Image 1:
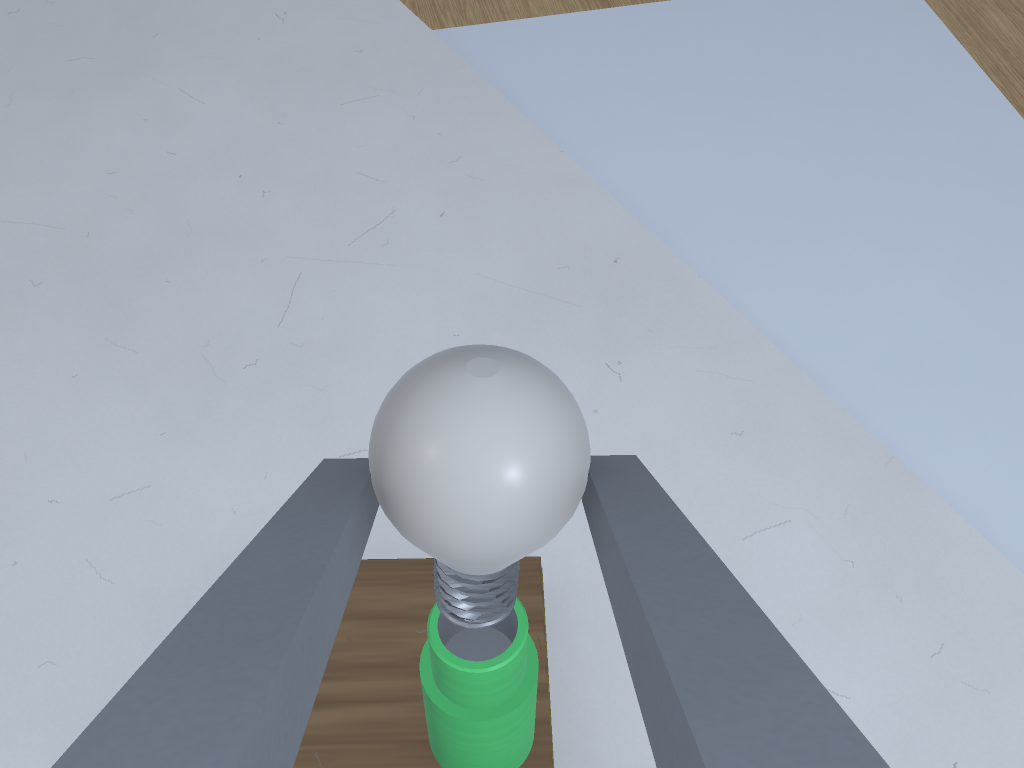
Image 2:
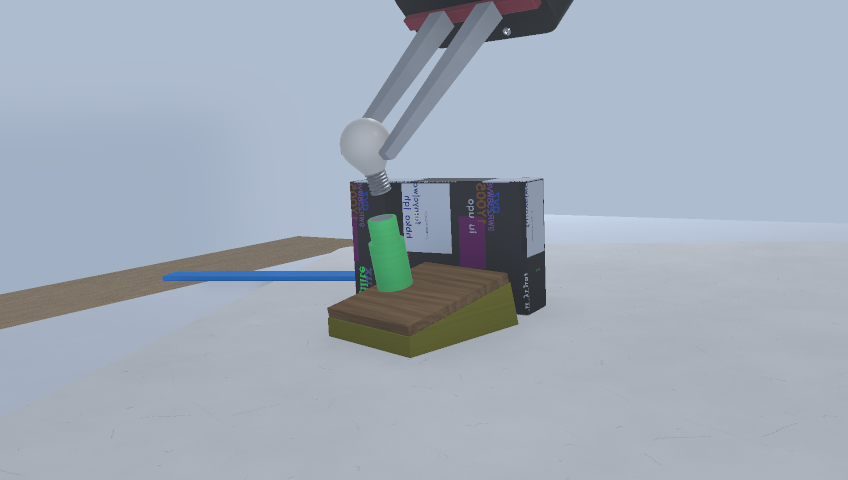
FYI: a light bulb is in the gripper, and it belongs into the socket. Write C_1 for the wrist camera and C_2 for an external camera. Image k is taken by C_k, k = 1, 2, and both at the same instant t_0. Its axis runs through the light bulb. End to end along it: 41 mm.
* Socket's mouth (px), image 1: [477, 623]
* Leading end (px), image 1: [475, 596]
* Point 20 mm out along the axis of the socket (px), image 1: [475, 551]
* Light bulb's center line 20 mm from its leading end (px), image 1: [478, 498]
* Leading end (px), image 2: [381, 191]
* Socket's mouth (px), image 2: [381, 218]
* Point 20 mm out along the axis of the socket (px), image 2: [374, 182]
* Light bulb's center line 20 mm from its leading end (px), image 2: [370, 157]
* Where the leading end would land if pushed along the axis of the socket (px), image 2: [386, 216]
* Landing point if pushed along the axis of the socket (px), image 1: [477, 644]
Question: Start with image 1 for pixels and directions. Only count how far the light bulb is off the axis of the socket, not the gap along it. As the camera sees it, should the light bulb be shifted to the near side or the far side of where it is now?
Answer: the far side
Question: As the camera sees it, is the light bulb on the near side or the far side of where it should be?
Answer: the near side
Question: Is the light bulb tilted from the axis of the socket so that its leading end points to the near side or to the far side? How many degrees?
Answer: Near side, 7°
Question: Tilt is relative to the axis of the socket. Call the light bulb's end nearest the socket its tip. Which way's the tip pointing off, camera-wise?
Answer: Toward the camera.
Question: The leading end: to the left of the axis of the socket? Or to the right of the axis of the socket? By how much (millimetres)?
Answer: 0 mm
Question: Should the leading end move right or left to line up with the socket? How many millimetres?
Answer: 0 mm
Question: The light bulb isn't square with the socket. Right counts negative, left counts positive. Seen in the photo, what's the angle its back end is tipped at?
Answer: -2°
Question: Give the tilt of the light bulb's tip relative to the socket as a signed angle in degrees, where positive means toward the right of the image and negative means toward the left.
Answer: -2°
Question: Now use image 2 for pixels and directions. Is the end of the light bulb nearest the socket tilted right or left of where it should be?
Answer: right
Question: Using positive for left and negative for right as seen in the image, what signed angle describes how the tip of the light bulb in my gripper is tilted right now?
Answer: -7°
